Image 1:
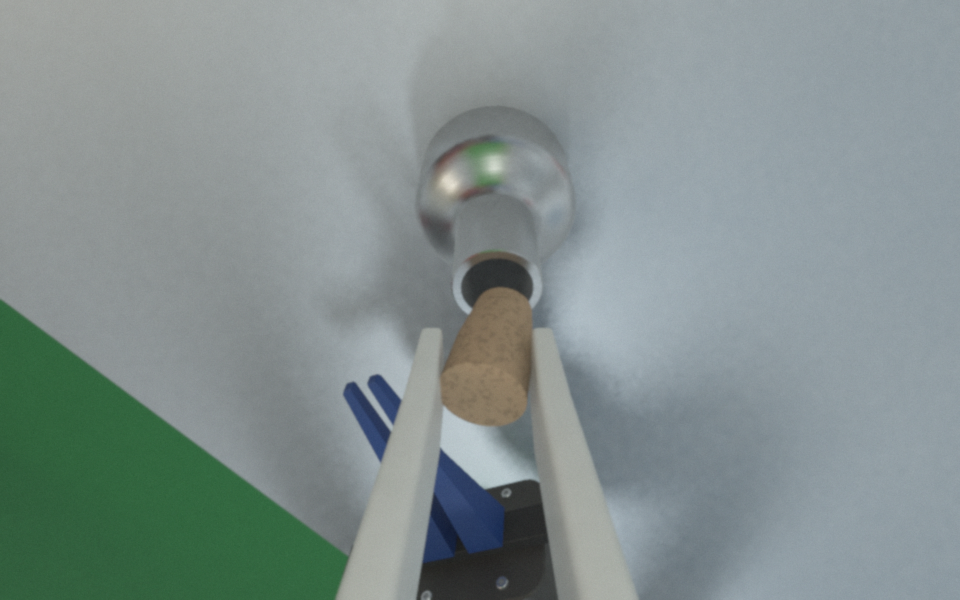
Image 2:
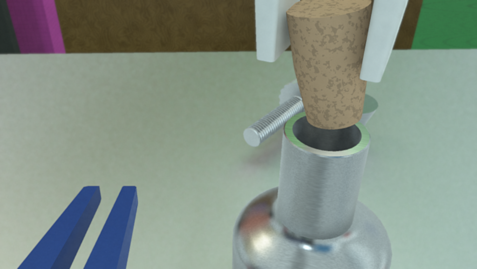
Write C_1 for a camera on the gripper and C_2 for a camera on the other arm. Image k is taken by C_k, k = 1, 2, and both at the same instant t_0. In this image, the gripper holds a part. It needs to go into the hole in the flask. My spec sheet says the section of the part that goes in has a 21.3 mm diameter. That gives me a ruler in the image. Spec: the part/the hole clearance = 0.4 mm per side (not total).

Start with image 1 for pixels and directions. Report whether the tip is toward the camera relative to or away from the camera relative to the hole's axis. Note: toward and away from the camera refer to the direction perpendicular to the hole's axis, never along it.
away
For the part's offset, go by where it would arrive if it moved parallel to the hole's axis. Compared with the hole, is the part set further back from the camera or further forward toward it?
Further back
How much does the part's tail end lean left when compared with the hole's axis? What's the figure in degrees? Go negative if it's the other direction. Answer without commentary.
11
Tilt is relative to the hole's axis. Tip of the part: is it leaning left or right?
Right.
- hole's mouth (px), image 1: (497, 288)
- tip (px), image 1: (503, 310)
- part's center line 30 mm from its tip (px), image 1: (484, 384)
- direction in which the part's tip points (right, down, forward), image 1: [0.19, -0.60, 0.78]
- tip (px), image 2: (334, 115)
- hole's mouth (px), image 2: (326, 131)
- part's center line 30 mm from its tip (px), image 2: (328, 19)
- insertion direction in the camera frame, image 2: [-0.02, 0.83, 0.55]
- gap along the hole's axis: 8 mm
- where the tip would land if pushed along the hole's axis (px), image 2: (330, 136)
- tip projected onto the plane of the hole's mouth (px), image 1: (503, 294)
